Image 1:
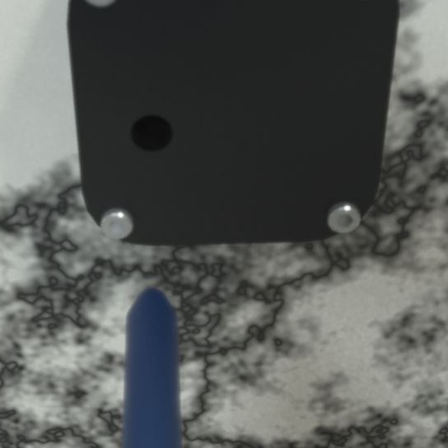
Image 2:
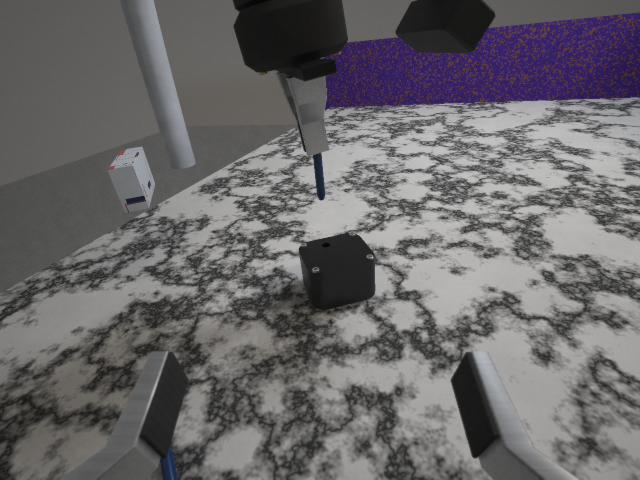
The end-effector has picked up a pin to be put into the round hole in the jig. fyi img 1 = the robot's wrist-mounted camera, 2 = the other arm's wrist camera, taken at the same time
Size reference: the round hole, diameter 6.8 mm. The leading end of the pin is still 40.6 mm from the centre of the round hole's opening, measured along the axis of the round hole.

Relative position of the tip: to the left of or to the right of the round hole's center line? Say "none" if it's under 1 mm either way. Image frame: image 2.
none

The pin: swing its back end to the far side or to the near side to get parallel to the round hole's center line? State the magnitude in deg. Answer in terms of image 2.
0°

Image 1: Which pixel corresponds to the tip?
[151, 299]

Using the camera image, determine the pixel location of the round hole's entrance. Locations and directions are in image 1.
[151, 133]

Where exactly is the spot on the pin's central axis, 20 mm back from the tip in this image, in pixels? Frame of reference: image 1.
[151, 419]

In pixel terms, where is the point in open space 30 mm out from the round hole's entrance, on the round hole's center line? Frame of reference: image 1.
[151, 248]

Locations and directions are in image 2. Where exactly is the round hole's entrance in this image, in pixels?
[325, 245]

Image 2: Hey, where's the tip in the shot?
[321, 199]

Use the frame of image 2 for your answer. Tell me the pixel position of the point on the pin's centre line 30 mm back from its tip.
[317, 160]

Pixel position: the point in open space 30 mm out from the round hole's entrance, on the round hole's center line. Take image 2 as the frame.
[322, 212]

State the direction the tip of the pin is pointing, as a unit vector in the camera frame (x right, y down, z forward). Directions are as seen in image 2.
[0.09, 0.86, 0.50]

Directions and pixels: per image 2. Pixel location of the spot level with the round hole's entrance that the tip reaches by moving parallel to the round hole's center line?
[326, 245]

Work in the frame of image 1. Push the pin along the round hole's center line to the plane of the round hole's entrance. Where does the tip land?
[152, 132]

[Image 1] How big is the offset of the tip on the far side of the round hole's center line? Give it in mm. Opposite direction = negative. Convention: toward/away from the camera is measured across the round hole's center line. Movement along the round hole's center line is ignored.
-0.2
